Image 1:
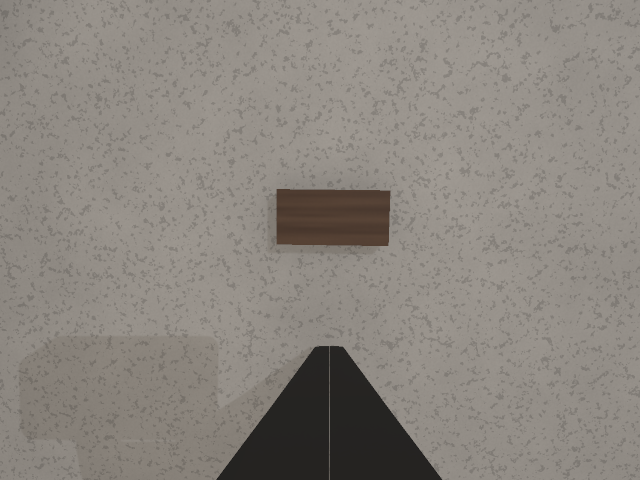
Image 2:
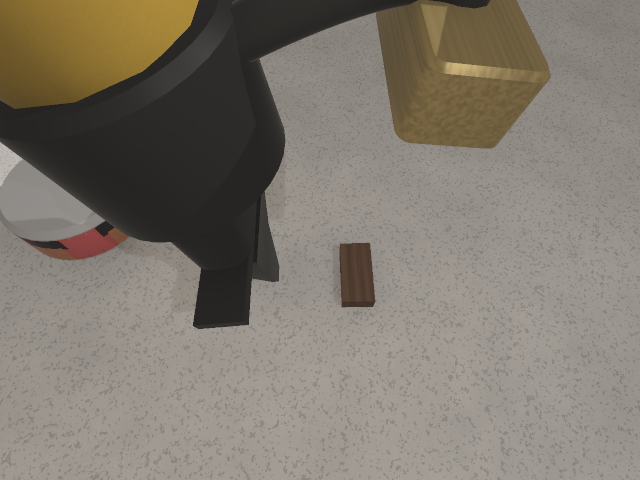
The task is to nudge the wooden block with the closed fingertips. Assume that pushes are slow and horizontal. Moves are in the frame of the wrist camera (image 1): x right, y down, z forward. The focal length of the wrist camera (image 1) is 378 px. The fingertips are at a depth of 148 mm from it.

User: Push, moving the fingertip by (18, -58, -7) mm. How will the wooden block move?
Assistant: It slides, and turns counterclockwise by about 40° (seen from above).

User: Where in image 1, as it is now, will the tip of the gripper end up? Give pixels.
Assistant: (377, 198)

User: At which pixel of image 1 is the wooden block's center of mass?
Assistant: (332, 216)

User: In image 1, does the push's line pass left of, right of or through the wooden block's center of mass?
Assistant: Right of it

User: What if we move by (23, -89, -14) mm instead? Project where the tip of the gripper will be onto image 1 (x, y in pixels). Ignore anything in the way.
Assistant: (395, 110)
